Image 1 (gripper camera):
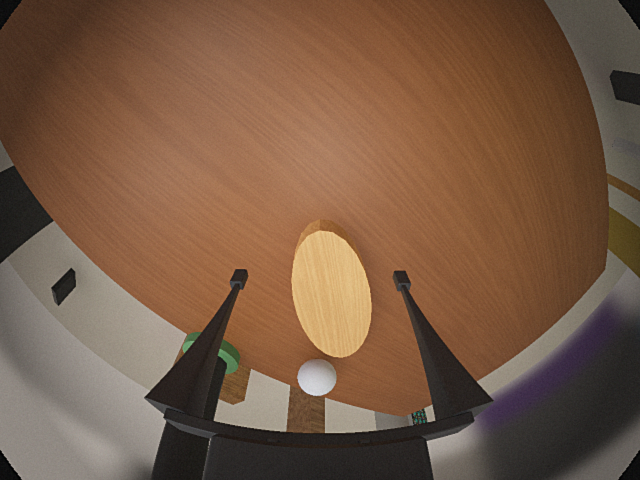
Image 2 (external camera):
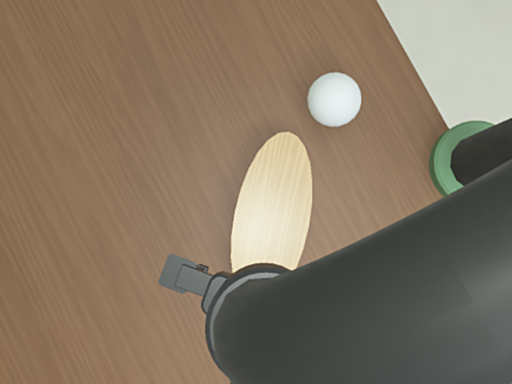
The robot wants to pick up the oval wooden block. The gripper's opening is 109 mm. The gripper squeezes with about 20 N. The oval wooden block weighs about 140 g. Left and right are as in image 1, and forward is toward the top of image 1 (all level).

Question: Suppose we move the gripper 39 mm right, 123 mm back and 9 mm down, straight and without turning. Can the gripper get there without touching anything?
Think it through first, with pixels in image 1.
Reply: Path of the gripper's tip: (320, 274) to (355, 354)
Height above the table: 50 mm to 41 mm
Nothing is in the way.
Answer: Yes

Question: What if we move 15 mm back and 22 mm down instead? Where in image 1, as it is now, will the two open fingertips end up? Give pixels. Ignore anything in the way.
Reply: (257, 271) and (383, 273)

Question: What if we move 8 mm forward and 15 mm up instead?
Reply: (240, 276) and (400, 278)
